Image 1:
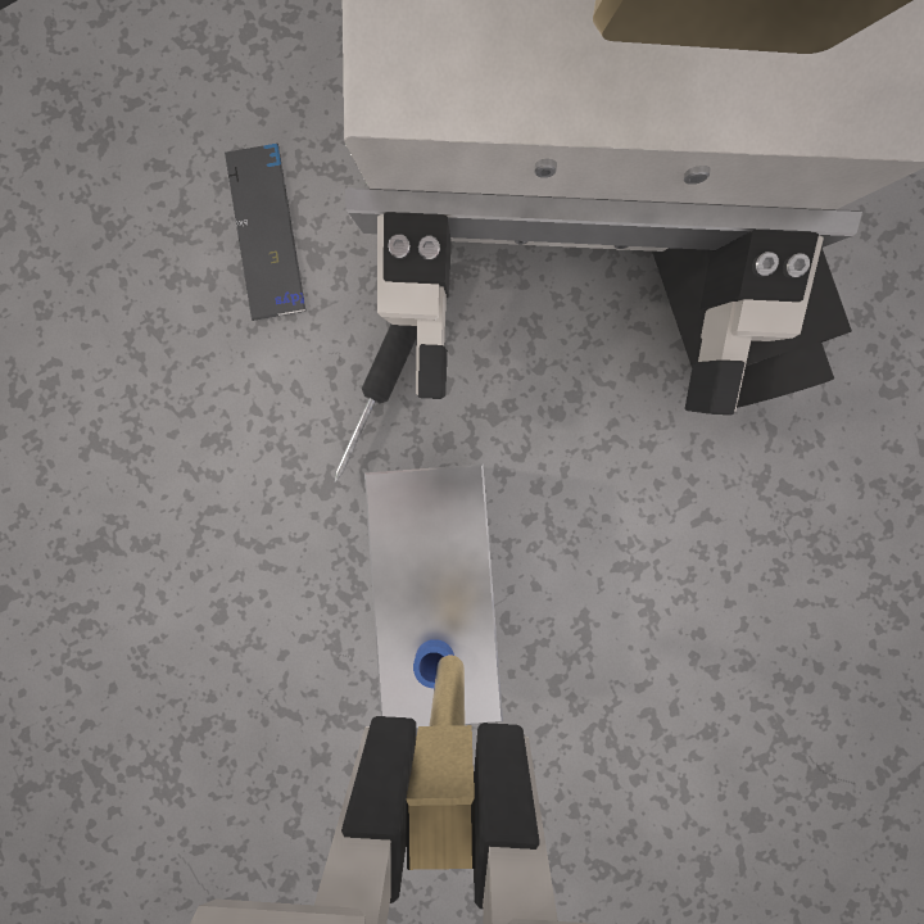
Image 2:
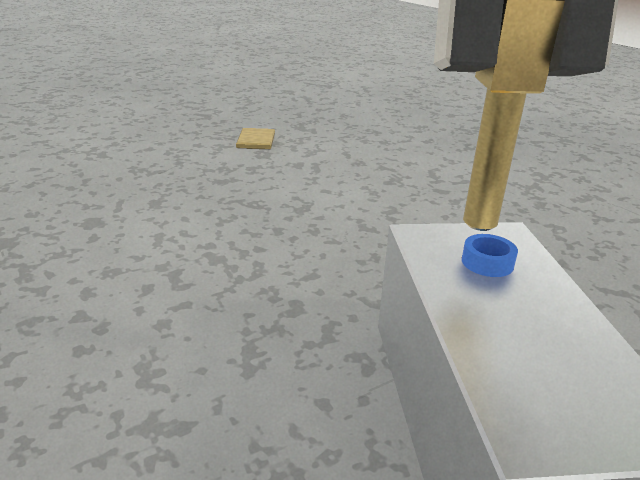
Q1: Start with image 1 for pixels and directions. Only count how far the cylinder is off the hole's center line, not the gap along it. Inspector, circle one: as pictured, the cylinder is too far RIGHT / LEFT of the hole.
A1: Right

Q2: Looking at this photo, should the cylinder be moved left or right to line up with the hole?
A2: It should be moved left.

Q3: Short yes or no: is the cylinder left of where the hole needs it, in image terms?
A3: No

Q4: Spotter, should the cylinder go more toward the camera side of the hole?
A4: No

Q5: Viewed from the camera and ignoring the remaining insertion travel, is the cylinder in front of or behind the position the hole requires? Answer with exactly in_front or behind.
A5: in_front

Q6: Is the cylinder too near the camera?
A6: Yes
